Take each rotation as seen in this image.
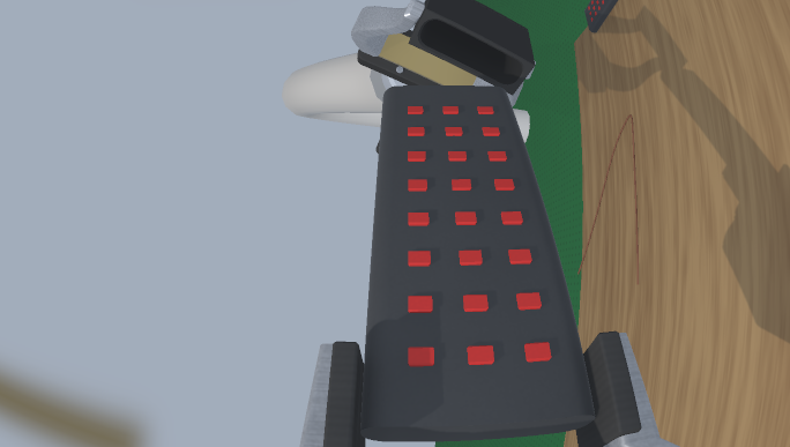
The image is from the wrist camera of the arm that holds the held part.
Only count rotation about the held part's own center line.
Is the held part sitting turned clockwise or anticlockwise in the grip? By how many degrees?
0°
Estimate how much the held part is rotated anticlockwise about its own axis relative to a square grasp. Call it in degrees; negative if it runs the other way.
0
